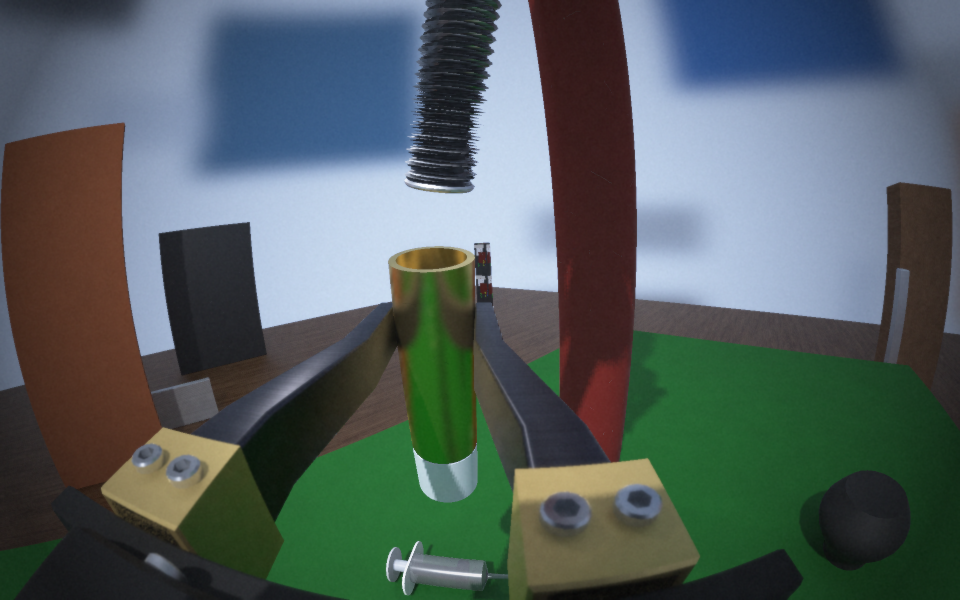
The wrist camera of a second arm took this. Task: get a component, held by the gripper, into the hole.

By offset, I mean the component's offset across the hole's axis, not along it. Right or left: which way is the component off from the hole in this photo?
It's off to the right.
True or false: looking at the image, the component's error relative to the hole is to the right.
True
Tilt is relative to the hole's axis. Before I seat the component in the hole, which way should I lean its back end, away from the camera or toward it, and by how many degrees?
Away from the camera, by 4.1 degrees.
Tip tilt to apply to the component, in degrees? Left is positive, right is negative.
-7.4°
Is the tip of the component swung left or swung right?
It's swung left.
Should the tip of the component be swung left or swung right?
It should be swung right.
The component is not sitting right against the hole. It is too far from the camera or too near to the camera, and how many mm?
Too near to the camera, by 1.6 mm.
